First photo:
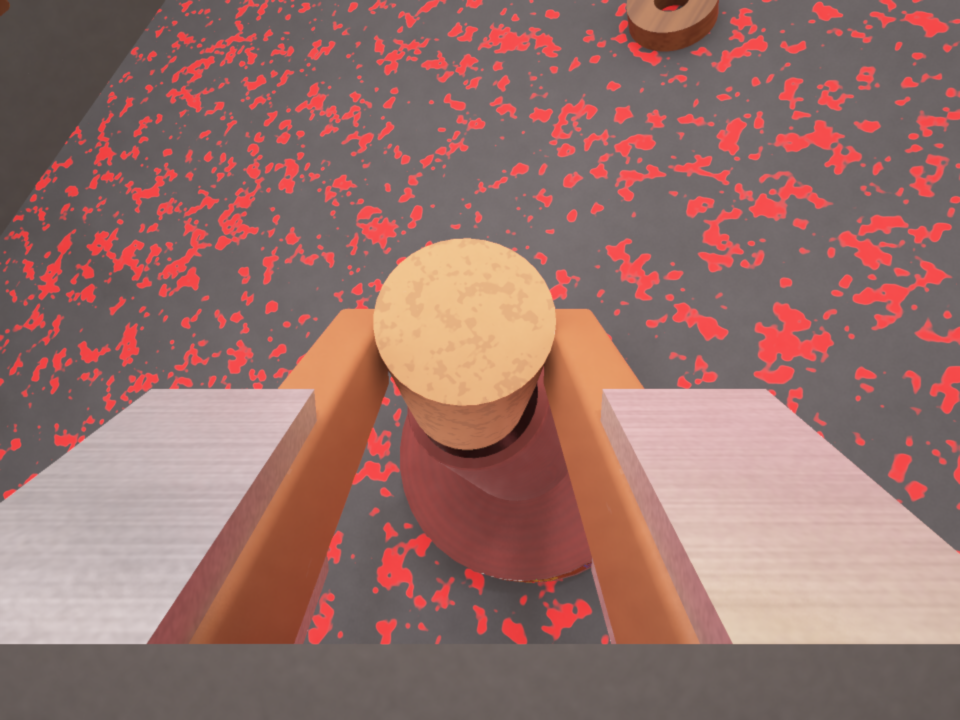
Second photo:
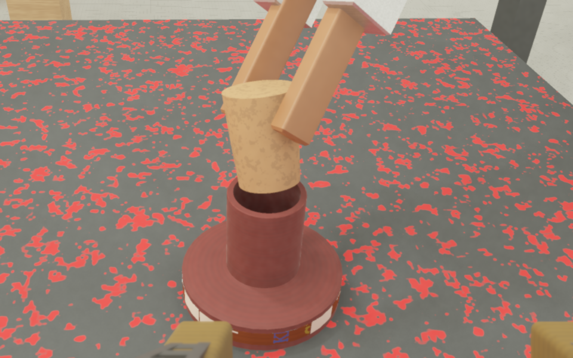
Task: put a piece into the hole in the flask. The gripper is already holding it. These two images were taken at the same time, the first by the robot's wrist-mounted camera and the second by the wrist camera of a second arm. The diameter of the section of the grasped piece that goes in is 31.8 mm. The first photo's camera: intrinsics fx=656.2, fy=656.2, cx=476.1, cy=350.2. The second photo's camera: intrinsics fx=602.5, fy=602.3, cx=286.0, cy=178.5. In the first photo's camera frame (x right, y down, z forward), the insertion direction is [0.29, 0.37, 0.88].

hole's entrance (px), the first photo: (476, 395)
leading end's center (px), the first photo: (467, 391)
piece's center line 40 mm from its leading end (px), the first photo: (465, 327)
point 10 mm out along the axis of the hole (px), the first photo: (464, 383)
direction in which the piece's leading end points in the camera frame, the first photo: [0.00, 0.36, 0.93]
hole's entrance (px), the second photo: (267, 192)
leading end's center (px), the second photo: (269, 180)
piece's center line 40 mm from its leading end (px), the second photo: (260, 98)
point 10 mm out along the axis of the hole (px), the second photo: (268, 175)
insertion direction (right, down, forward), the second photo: [-0.06, 0.81, 0.59]
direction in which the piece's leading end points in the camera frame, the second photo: [0.09, 0.93, 0.37]
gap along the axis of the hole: 6.4 mm
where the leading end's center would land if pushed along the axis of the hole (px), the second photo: (268, 191)
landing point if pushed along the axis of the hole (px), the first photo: (475, 399)
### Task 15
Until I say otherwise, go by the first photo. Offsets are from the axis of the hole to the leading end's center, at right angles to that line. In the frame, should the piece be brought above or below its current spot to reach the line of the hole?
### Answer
Above
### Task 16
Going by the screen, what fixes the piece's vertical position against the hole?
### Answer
Bring it higher
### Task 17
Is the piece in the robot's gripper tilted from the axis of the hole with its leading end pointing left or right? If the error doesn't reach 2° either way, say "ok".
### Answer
left
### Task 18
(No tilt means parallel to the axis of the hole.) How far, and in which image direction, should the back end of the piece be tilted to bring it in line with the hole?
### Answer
16.8° to the left
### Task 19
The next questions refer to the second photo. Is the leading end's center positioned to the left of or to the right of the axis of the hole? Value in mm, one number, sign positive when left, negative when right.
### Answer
-0.9
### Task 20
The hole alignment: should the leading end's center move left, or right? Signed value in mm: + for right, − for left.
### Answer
-0.9
